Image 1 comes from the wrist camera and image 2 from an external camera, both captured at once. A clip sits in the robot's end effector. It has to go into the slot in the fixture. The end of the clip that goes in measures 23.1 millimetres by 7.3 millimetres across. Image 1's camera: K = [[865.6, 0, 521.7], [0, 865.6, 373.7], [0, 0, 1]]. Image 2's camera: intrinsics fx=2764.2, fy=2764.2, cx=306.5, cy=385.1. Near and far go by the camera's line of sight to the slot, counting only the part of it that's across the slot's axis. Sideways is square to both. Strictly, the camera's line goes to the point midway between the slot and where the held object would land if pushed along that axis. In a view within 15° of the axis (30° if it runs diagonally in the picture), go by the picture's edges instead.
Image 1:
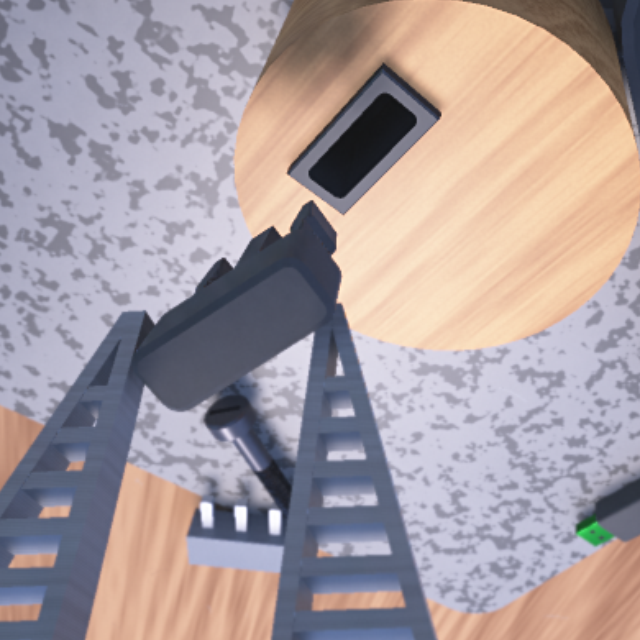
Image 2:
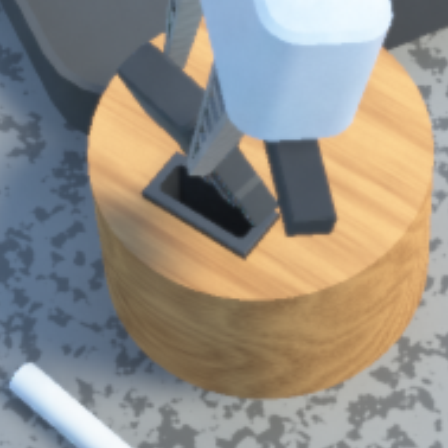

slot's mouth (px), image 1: (361, 148)
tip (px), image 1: (275, 248)
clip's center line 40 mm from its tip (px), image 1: (234, 333)
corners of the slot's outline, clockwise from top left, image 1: (384, 89), (421, 120), (340, 201), (304, 174)
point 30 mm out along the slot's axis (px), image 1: (339, 241)
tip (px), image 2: (241, 191)
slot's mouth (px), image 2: (210, 201)
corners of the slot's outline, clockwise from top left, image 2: (178, 162), (263, 214), (241, 241), (156, 188)
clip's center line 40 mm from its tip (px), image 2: (167, 90)
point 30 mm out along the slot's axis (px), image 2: (203, 131)
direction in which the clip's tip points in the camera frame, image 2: [0.36, 0.47, 0.80]
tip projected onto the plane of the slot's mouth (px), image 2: (245, 245)
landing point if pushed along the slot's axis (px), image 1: (298, 177)

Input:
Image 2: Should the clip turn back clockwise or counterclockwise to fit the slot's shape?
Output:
counterclockwise

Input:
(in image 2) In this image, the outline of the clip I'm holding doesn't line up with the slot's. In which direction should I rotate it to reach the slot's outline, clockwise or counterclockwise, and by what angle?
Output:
Counterclockwise, 15.5°.

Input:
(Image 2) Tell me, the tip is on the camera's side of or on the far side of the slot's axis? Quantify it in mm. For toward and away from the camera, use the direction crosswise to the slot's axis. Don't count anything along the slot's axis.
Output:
camera's side, 12.3 mm

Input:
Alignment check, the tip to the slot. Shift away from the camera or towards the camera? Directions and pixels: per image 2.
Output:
away

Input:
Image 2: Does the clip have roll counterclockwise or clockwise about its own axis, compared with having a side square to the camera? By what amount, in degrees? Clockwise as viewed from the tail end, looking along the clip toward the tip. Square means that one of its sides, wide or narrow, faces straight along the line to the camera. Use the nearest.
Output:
counterclockwise, 8.8°

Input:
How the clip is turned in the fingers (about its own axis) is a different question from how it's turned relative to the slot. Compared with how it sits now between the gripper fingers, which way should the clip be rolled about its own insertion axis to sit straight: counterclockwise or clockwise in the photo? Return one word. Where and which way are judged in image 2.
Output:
clockwise

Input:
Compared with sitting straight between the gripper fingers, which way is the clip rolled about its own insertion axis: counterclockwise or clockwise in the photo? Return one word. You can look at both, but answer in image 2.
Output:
counterclockwise

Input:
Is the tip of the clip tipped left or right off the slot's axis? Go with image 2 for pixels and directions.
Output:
right

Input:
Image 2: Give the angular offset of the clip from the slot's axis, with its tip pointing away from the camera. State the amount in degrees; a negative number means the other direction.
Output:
-5.0
